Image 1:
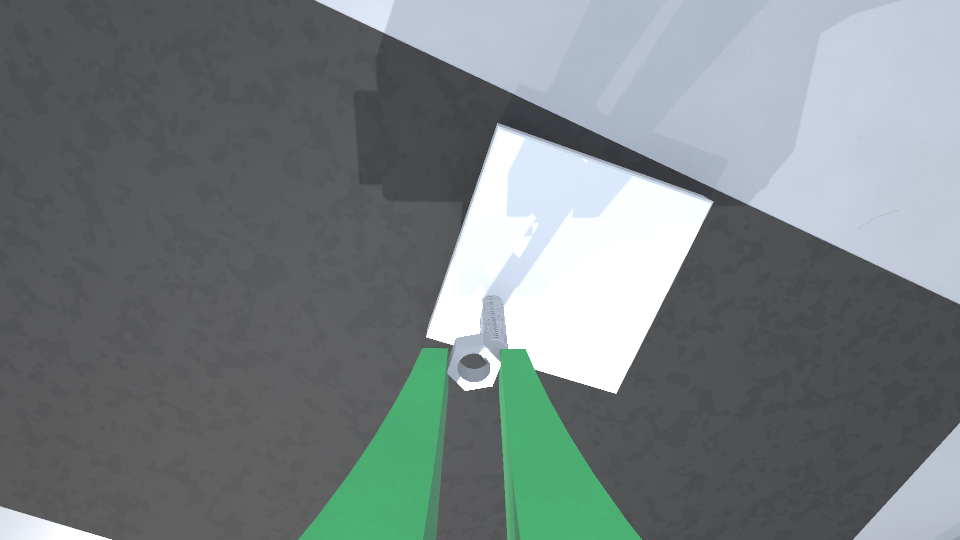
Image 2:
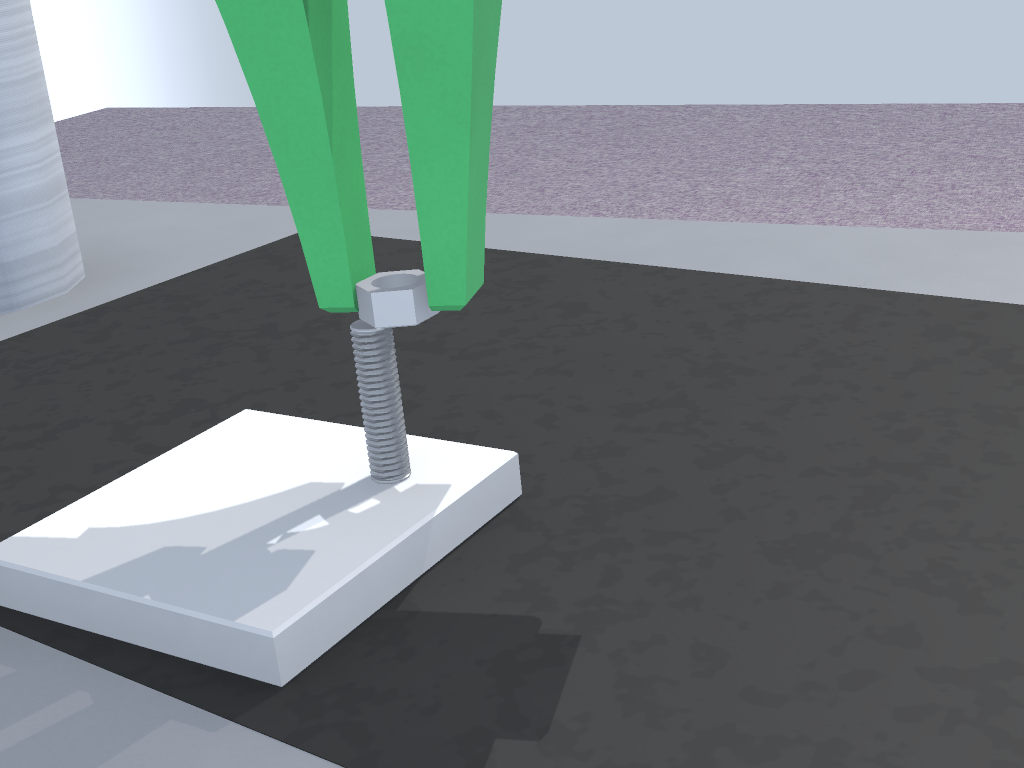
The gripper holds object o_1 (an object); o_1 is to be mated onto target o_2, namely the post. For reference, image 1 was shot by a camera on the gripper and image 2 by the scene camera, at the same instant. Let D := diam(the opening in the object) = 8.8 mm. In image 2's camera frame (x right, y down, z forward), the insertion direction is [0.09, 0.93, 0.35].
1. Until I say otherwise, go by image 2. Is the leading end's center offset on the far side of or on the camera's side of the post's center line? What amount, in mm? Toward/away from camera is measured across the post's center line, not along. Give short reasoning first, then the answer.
Image 2: leading end at (399, 316), post at (370, 323)
Image 1: leading end at (474, 355), post at (494, 351)
Let g be the gap along the axis, d the offset away from image 2's camera, and s the offset to the right in image 2
s ≈ 5.4 mm
In image 2 it looks 0.5 mm out along the axis: 0.95 g + 0.3 d = 0.5
In image 1 it looks 0.6 mm out along the axis: 0.5 g + 0.83 d + 0.24 s = 0.6
Solving: g = 1.0 mm, d = -1.4 mm
Answer: 1.4 mm to the camera's side
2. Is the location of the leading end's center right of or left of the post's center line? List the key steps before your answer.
Leading end at (399, 316), post at (370, 323)
Gap along the axis ≈ 1.0 mm
Pushed straight on, it lands at (400, 321)
Its miss has a component of 29.7 px right
Scale that way ≈ 5.49 px/mm
Offset = 29.7 / 5.49 = 5.4 mm
Answer: Right
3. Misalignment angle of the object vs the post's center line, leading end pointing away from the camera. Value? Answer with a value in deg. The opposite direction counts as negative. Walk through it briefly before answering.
Leading end at (399, 316)
10 mm back along its center line: (392, 263)
If it were straight, that would be at (392, 263)
The difference has a component of 0.0 px away from the camera
At about 1.47 px/mm, that's 0.0 / 1.47 = 0.0 mm
Its rear end leans asin(0.0 / 10) = 0° that way
Answer: 0
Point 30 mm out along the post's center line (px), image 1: (498, 418)
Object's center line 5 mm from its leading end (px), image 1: (474, 364)
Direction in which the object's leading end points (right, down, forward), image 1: [0.00, -0.36, 0.93]
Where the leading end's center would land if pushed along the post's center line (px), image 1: (474, 353)
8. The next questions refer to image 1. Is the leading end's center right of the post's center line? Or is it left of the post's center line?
Left
